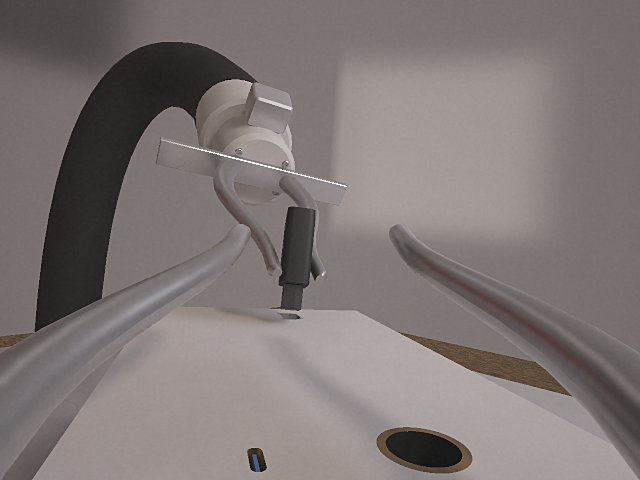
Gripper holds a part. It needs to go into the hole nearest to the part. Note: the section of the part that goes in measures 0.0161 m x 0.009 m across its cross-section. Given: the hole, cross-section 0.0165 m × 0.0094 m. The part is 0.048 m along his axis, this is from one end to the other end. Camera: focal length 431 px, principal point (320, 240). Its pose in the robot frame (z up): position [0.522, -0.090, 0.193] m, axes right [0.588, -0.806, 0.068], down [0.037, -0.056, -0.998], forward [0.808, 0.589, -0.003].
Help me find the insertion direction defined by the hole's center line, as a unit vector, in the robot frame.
[0.00, 0.00, -1.00]
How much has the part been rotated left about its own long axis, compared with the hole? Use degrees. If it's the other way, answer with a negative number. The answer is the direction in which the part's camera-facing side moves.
8
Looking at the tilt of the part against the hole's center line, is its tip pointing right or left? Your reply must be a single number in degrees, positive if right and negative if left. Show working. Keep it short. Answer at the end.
Tip at (290, 309)
30 mm back along its center line: (297, 247)
If it were straight, that would be at (294, 246)
The difference has a component of 2.3 px right
At about 2.07 px/mm, that's 2.3 / 2.07 = 1.1 mm
Its top leans asin(1.1 / 30) = 2° that way, so its tip points left
=> -2
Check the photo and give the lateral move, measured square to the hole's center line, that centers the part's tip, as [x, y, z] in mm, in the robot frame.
[15.0, 12.3, 0.0]
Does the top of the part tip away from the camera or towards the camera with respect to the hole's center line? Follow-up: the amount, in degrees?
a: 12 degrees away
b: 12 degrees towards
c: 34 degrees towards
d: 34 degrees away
a
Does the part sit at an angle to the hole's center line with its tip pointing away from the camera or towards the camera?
towards
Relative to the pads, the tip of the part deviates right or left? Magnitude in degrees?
0 degrees
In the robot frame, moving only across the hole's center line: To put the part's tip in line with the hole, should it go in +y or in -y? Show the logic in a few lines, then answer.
Move right ≈ 0.0 mm, along [0.63, -0.77, 0.00]
Move away from the camera ≈ 19.4 mm, along [0.77, 0.63, 0.00]
y: 0.0 × -0.77 + 19.4 × 0.63 = 12.2 mm
=> +y
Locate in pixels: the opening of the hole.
(290, 316)
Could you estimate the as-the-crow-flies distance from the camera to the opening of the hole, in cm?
22.9 cm
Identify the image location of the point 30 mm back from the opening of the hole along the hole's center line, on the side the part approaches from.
(294, 258)
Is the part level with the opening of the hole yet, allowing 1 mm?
no
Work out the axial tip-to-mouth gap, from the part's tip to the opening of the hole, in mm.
6.8 mm
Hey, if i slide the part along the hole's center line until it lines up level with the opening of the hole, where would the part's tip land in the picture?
(289, 323)
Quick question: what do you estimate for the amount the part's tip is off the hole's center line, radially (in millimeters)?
19.4 mm
